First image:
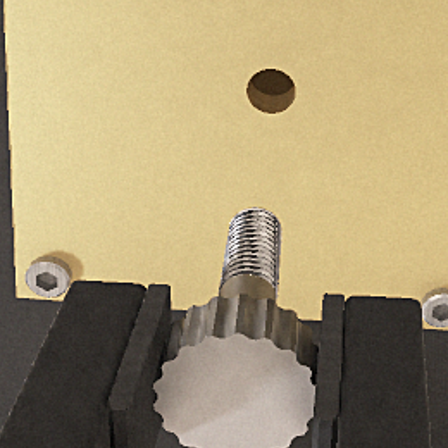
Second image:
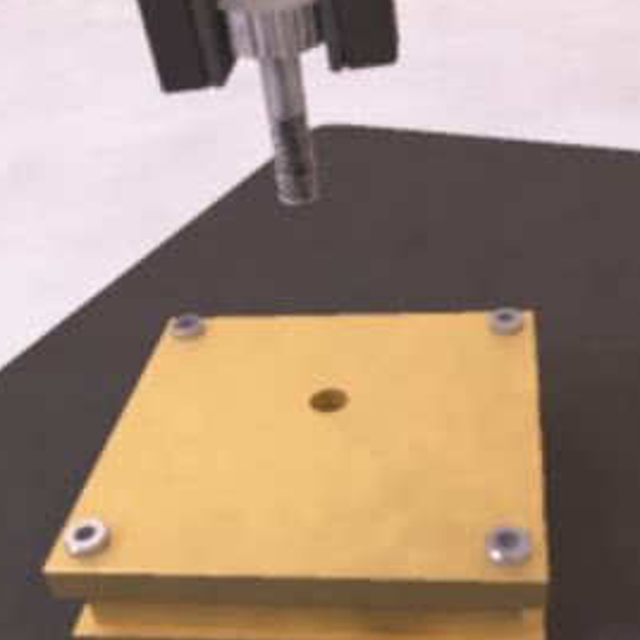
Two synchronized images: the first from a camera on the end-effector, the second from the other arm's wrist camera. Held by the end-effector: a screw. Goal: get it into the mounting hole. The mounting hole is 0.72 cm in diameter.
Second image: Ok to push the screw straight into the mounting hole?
Yes. It's lined up and straight, so push it straight in.
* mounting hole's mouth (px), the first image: (271, 91)
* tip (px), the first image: (255, 228)
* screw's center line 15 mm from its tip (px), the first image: (246, 310)
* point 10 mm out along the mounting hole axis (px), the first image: (267, 121)
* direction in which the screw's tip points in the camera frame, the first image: [-0.06, -0.47, 0.88]
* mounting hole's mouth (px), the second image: (328, 400)
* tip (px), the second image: (299, 196)
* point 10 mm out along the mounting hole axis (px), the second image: (322, 353)
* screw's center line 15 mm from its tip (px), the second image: (284, 95)
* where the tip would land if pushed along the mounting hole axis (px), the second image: (329, 398)
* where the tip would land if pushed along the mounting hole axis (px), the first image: (271, 88)
